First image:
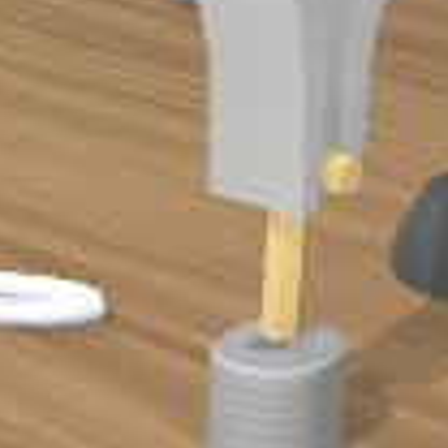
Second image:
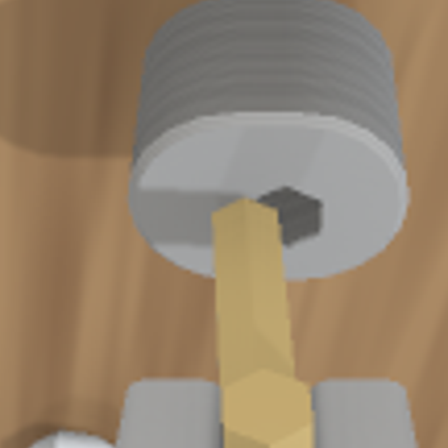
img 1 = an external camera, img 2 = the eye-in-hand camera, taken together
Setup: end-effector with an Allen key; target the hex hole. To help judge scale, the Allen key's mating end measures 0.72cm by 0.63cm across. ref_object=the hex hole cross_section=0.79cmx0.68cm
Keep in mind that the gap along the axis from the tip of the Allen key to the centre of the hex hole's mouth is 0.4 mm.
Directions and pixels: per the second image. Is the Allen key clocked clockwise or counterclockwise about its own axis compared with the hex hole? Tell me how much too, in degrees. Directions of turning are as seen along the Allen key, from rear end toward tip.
0°
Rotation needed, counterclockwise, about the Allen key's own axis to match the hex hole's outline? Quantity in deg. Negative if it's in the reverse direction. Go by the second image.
0
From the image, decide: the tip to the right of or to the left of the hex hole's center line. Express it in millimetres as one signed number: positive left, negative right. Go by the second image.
+3.9
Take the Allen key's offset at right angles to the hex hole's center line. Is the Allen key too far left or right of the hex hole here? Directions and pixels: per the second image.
left
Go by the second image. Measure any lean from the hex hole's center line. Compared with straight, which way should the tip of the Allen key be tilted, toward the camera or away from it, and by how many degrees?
Toward the camera, 3°
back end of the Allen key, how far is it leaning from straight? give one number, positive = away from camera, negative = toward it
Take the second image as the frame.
-3°
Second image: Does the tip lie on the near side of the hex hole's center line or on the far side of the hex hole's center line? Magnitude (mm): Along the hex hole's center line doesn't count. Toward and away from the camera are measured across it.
0.3 mm to the far side
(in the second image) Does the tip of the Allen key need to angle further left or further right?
Further right
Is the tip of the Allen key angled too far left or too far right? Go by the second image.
Too far left
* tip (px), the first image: [277, 334]
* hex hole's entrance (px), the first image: [267, 343]
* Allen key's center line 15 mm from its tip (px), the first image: [283, 259]
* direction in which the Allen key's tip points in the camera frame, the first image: [-0.06, 0.91, 0.41]
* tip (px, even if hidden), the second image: [244, 223]
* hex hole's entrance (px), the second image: [284, 218]
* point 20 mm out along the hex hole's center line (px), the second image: [287, 377]
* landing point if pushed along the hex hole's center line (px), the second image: [244, 220]
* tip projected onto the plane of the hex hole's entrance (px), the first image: [277, 336]
